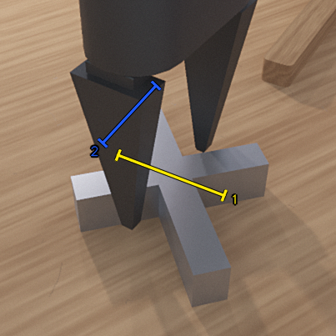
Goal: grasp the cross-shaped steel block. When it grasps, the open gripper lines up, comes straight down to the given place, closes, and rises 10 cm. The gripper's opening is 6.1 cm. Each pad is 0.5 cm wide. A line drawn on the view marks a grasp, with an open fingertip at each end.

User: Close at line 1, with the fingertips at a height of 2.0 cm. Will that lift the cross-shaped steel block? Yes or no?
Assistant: Yes
